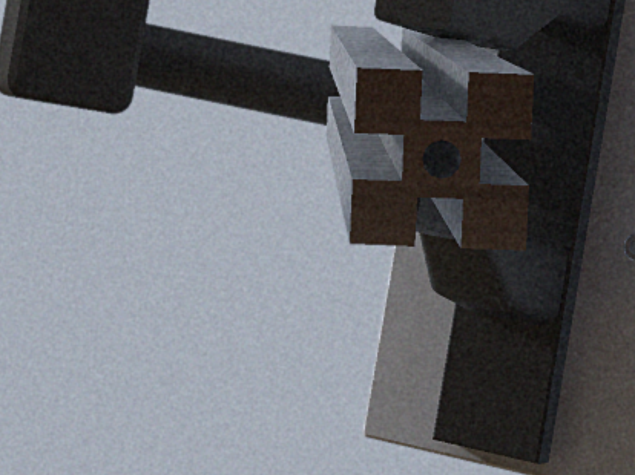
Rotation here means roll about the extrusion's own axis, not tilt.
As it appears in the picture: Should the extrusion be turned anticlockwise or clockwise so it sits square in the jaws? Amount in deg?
clockwise, 7°
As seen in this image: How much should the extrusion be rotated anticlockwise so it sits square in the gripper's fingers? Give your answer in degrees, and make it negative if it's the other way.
-7
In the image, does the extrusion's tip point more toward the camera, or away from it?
toward
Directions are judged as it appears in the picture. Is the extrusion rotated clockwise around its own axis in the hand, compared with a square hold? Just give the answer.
no
